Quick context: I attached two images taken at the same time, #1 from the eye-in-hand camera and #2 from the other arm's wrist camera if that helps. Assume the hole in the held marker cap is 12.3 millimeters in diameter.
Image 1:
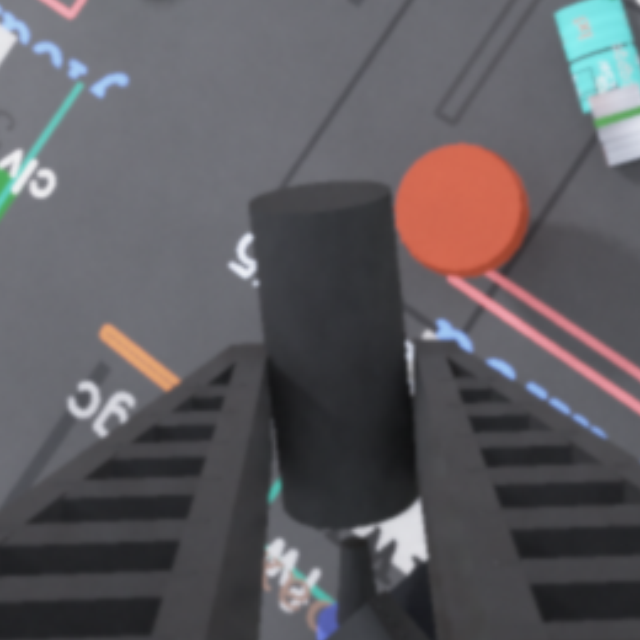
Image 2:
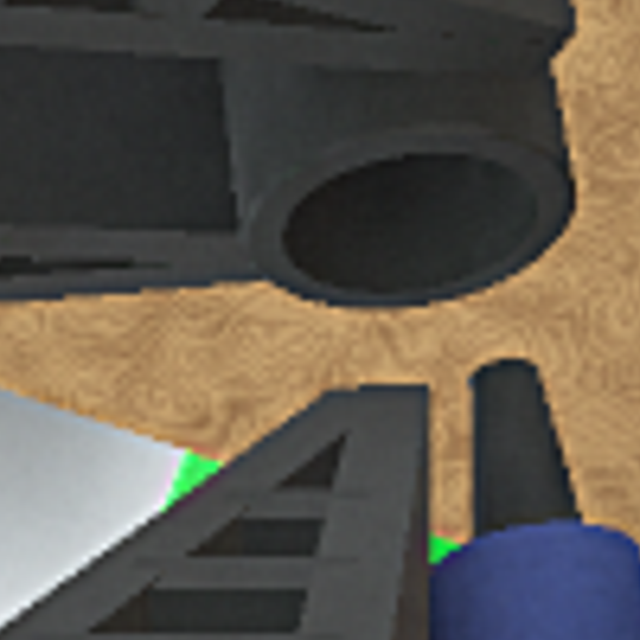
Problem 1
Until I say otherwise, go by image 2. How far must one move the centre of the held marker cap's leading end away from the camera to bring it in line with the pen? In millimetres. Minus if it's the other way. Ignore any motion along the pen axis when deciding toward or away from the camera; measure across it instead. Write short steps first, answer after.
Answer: Image 2: leading end at (410, 225), pen at (504, 375)
Image 1: leading end at (352, 498), pen at (354, 542)
Let g be the gap along the axis, d the offset away from image 2's camera, and s the offset to the right in image 2
s ≈ -3.3 mm
In image 2 it looks 7.6 mm out along the axis: 0.89 g - 0.45 d - 0.01 s = 7.6
In image 1 it looks 0.0 mm across the axis (right is positive): -0.84 d + 0.54 s = 0.0
Solving: g = 7.4 mm, d = -2.1 mm
Answer: 2.1

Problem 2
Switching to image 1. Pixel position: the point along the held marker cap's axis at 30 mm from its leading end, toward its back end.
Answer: (325, 249)

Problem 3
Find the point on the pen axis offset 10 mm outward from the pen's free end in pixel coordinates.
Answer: (349, 463)

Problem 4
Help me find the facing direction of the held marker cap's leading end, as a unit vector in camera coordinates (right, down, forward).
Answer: [0.10, 0.98, 0.15]

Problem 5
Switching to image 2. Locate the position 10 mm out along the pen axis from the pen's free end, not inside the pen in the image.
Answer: (476, 191)

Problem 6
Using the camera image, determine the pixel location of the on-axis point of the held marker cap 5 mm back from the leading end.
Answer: (397, 137)

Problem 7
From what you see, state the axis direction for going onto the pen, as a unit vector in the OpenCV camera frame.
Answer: [0.14, 0.81, -0.57]

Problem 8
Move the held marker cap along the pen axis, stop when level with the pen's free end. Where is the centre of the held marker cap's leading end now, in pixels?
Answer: (429, 364)

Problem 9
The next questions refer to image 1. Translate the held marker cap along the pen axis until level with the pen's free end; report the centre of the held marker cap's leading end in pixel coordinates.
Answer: (355, 558)

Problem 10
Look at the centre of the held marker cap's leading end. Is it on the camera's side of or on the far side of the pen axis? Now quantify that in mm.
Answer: Camera's side, 4.0 mm
